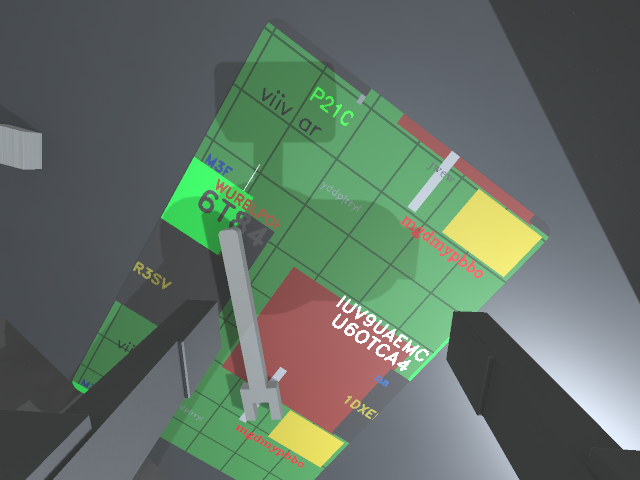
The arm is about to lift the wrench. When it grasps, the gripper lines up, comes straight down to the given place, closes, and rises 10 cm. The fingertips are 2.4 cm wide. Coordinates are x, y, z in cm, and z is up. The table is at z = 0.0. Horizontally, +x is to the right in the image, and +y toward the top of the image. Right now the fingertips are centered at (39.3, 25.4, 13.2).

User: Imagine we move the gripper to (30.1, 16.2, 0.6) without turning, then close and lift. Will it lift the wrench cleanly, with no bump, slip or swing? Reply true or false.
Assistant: true
